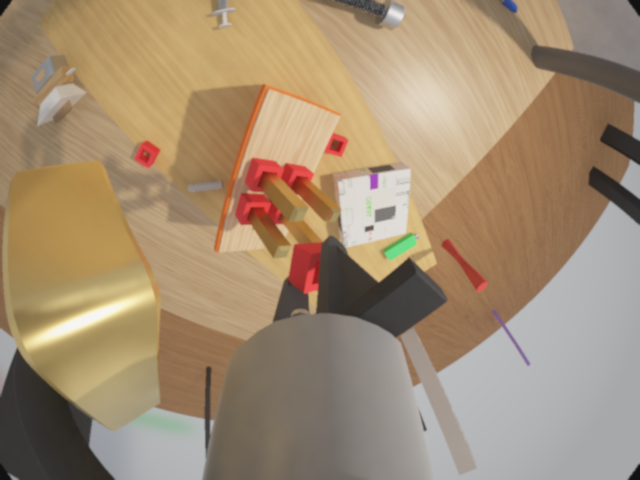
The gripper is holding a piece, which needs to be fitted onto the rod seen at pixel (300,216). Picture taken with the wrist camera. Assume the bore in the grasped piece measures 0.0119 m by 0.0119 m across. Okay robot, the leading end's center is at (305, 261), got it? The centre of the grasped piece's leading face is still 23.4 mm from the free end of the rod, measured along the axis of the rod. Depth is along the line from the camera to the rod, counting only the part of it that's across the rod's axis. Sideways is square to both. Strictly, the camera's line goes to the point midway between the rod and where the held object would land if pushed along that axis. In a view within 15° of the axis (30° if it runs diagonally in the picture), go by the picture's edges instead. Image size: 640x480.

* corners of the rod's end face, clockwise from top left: (298, 211), (306, 212), (302, 220), (294, 220)
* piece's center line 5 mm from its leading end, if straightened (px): (311, 267)
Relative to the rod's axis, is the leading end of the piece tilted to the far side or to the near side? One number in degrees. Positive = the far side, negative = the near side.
13
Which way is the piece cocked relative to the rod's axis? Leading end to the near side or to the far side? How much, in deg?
far side, 13 degrees
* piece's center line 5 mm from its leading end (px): (312, 265)
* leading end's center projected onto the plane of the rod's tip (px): (283, 232)
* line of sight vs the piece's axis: 47 degrees
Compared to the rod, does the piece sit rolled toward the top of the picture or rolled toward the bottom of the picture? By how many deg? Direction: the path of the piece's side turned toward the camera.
up, 1 degree
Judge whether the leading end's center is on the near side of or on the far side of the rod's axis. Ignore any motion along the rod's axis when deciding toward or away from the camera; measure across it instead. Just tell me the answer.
far side
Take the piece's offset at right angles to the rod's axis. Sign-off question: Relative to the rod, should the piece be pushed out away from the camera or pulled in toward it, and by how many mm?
In toward the camera, 1.6 mm
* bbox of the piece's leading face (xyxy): [287, 241, 323, 281]
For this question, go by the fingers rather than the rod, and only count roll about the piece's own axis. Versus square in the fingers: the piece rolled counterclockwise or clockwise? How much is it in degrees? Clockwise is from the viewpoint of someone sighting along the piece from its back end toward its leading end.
counterclockwise, 16 degrees
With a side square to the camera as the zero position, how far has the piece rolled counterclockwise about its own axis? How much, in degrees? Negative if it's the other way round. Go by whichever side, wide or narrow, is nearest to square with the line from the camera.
28
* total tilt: 20 degrees
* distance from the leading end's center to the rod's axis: 13.2 mm
